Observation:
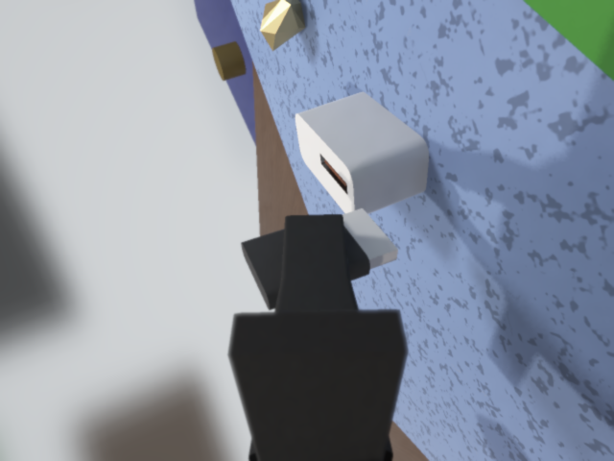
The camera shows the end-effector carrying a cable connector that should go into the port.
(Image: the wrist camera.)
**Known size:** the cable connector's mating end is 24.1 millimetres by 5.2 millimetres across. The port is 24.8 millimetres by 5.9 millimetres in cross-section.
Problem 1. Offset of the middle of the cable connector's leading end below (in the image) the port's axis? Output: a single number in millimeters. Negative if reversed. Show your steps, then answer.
Leading end at (379, 232), port at (333, 173)
Gap along the axis ≈ 0.4 mm
Pushed straight in, it lands at (380, 232)
Its miss has a component of 71.8 px down in the image
Scale that way ≈ 2.64 px/mm
Offset = 71.8 / 2.64 = 27.2 mm
Answer: 27.2
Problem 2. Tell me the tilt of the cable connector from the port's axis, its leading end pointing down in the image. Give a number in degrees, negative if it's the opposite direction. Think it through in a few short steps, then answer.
Leading end at (379, 232)
30 mm back along its center line: (300, 259)
If it were straight, that would be at (301, 265)
The difference has a component of 6.5 px up in the image
At about 2.99 px/mm, that's 6.5 / 2.99 = 2.2 mm
Its tail end leans asin(2.2 / 30) = 4° that way, so its leading end points down in the image
Answer: 4
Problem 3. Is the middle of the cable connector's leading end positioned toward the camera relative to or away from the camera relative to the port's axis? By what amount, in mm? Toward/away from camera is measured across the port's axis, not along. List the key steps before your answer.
Leading end at (379, 232), port at (333, 173)
Gap along the axis ≈ 0.4 mm
Pushed straight in, it lands at (380, 232)
Its miss has a component of 22.2 px toward the camera
Scale that way ≈ 0.89 px/mm
Offset = 22.2 / 0.89 = 24.9 mm
Answer: toward, 24.9 mm
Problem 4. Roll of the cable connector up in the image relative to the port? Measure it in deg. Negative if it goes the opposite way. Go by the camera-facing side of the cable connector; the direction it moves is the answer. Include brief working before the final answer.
Across its leading end, its midline runs from (362, 213) to (398, 254)
Matched to the port, that would run from (362, 212) to (397, 254)
So it's rolled about 0°
Answer: 0
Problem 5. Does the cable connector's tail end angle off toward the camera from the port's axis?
yes
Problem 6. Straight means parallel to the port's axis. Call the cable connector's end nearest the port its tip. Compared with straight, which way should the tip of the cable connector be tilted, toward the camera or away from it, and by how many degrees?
Toward the camera, 4°
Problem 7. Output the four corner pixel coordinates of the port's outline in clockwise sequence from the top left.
(319, 152), (346, 183), (347, 195), (321, 163)
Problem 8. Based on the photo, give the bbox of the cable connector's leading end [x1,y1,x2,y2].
[361, 207, 398, 260]
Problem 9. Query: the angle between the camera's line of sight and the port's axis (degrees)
72°
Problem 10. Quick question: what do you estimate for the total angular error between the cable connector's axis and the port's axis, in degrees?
6°
